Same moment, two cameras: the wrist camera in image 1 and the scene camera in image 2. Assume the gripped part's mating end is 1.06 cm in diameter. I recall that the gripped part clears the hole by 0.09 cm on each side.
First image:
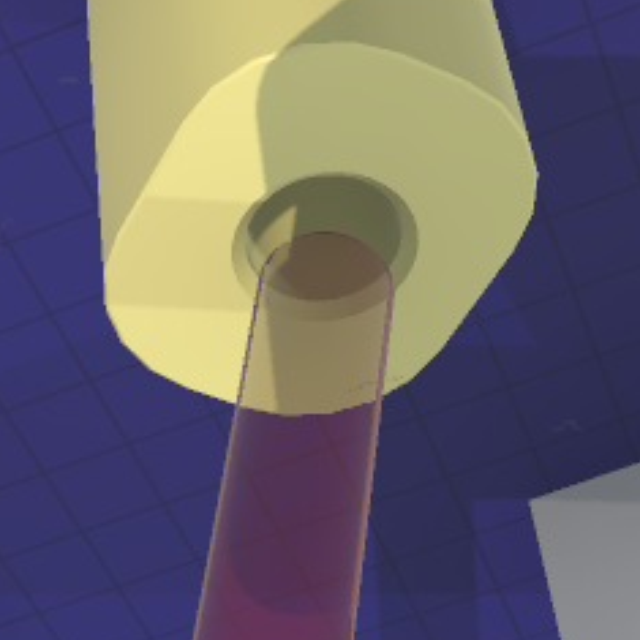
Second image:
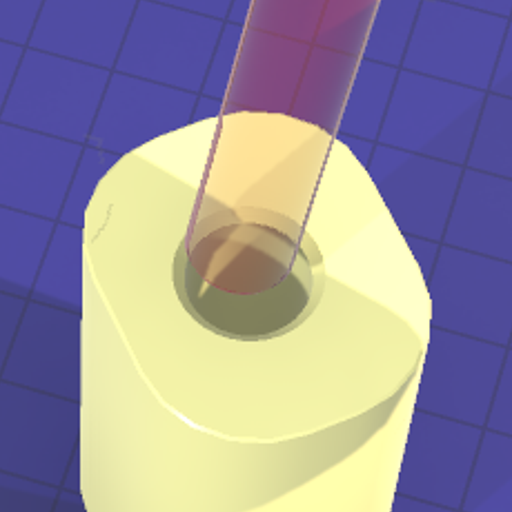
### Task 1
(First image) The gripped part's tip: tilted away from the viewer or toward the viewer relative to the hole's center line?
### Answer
Away
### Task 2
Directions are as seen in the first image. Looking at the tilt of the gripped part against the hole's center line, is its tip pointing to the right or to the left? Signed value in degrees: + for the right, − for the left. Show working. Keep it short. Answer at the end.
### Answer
Tip at [327, 281]
30 mm back along its center line: [286, 551]
If it were straight, that would be at [372, 557]
The difference has a component of 83.0 px to the left
At about 14.49 px/mm, that's 83.0 / 14.49 = 5.7 mm
Its back end leans asin(5.7 / 30) = 11° that way, so its tip points to the right
=> 11
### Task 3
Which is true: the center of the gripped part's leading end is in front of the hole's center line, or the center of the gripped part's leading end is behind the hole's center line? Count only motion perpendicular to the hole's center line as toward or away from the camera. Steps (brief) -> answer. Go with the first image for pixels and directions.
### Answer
The first image: tip at [327, 281], hole at [325, 248]
The second image: tip at [238, 253], hole at [249, 273]
Let g be the gap along the axis, d the offset away from the first image's camera, and s the offset to the right in the first image
s ≈ -0.2 mm
In the first image it looks 2.5 mm out along the axis: 0.63 g + 0.78 d = 2.5
In the second image it looks -1.2 mm across the axis (right is positive): -0.92 d - 0.4 s = -1.2
Solving: g = 2.2 mm, d = 1.4 mm
=> Behind
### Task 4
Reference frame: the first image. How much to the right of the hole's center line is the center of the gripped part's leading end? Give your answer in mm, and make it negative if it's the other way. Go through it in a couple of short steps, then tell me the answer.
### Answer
Tip at [327, 281], hole at [325, 248]
Gap along the axis ≈ 2.2 mm
Pushed straight in, it lands at [324, 263]
Its miss has a component of 2.7 px to the left
Scale that way ≈ 12.84 px/mm
Offset = 2.7 / 12.84 = 0.2 mm
=> -0.2
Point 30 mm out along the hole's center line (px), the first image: [369, 520]
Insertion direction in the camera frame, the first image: [-0.07, -0.75, 0.66]
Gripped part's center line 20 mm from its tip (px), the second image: [278, 121]
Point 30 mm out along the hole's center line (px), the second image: [267, 109]
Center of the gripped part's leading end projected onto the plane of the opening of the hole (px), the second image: [236, 264]
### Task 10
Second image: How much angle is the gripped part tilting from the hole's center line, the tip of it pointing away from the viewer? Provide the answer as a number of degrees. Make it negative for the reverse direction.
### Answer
-9
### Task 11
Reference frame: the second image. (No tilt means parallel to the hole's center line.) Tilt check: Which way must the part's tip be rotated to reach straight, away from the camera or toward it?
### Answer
The tip must be rotated 9° away from the camera.
